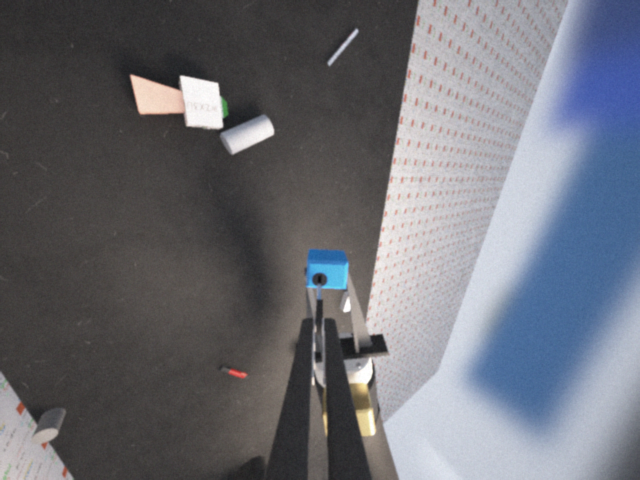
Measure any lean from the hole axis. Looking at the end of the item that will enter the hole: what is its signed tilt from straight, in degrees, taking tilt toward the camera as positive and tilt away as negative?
2°
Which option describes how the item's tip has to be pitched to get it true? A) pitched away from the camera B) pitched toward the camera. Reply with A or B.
A
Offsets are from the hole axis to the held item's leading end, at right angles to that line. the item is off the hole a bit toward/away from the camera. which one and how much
away, 3 mm
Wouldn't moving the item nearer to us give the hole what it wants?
Yes
